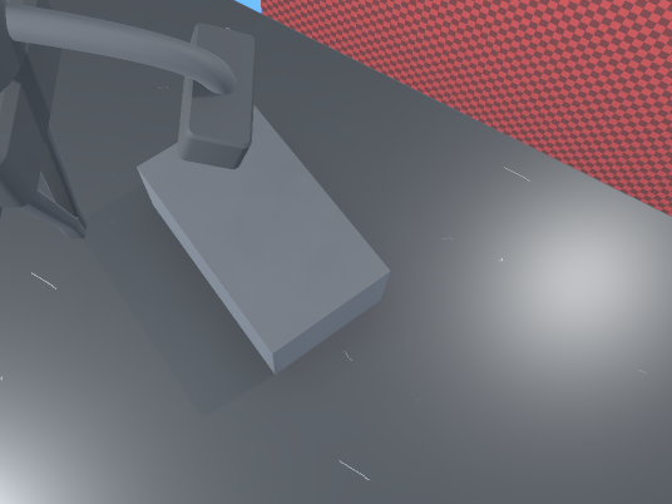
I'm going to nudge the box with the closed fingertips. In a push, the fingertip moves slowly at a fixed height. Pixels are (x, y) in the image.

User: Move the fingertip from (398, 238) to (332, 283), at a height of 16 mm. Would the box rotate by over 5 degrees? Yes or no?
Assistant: Yes
